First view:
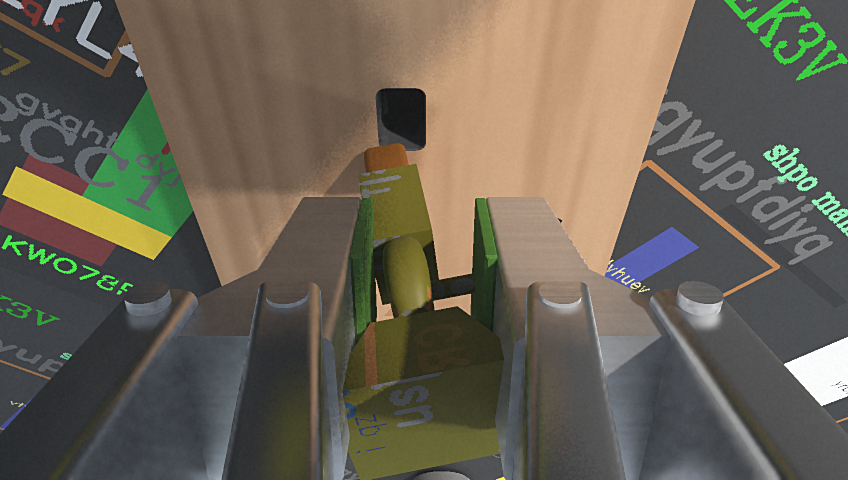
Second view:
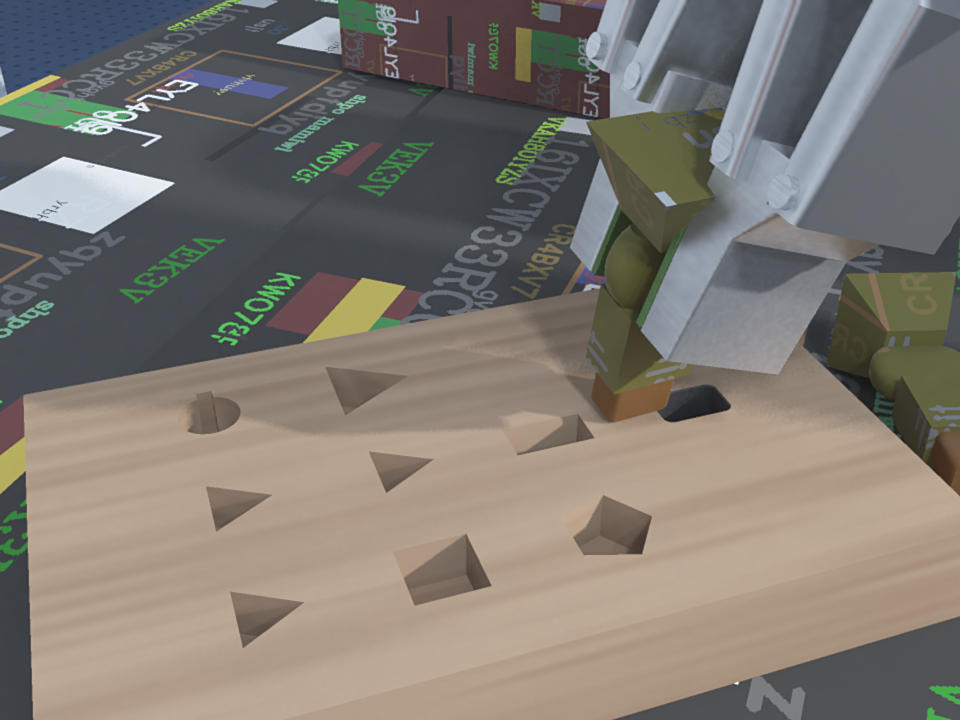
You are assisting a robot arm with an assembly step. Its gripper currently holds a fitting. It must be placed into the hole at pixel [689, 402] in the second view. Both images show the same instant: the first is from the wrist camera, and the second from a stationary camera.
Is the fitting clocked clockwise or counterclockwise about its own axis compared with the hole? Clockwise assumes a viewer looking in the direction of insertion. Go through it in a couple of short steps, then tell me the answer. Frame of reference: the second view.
Across its tip, its midline runs from (599, 410) to (656, 394)
Matched to the hole, that would run from (598, 407) to (658, 396)
So it's rolled about 6° counterclockwise
So: Counterclockwise
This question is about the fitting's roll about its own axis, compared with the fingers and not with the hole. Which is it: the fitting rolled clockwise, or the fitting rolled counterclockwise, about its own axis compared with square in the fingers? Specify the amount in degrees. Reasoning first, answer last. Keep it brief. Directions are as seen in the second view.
Across its tip, its midline runs from (599, 410) to (656, 394)
Square in the fingers, that would run from (598, 407) to (658, 397)
So it's rolled about 6° counterclockwise
So: Counterclockwise, 6°
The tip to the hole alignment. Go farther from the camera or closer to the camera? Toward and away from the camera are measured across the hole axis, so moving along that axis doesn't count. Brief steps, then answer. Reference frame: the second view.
The second view: tip at (628, 402), hole at (689, 402)
The first view: tip at (387, 171), hole at (401, 120)
Let g be the gap along the axis, d the offset away from the second view's camera, and s the offset to the right in the second view
s ≈ -11.1 mm
In the second view it looks -1.3 mm out along the axis: 0.81 g + 0.59 d + 0.02 s = -1.3
In the first view it looks -2.2 mm across the axis (right is positive): -0.89 d + 0.45 s = -2.2
Solving: g = 1.0 mm, d = -3.1 mm
So: Farther
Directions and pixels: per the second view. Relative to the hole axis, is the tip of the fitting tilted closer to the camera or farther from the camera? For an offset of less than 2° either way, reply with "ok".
Farther
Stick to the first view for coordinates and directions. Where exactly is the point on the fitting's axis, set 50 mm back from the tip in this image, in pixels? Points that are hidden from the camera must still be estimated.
(430, 400)
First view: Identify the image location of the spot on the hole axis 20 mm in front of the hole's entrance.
(398, 198)
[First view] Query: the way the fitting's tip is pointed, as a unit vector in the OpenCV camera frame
[-0.15, -0.69, 0.71]
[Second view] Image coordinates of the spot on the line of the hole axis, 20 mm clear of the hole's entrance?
(701, 310)
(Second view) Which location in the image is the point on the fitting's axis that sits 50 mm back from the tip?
(686, 170)
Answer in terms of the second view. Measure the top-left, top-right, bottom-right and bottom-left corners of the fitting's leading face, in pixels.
(589, 396), (646, 381), (667, 407), (609, 423)
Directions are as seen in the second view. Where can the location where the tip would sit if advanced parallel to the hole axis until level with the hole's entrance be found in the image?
(628, 406)
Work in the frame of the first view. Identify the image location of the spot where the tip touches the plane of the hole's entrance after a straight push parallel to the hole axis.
(388, 168)
